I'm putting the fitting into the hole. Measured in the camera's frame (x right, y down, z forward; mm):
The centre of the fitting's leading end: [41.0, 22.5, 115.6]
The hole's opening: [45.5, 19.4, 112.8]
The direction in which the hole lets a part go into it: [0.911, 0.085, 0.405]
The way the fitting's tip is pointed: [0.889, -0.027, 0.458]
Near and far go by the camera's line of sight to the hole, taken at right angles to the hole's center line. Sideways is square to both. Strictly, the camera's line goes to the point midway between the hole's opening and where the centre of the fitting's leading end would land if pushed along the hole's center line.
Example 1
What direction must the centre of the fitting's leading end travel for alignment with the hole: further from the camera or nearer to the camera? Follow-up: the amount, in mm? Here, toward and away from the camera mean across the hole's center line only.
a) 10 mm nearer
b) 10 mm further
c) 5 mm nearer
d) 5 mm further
c

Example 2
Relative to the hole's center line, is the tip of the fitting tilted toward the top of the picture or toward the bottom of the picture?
up

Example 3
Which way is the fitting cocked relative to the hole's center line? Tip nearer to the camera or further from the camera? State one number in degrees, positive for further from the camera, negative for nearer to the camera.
2

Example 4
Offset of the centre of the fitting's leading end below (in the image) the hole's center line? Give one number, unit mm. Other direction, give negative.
3
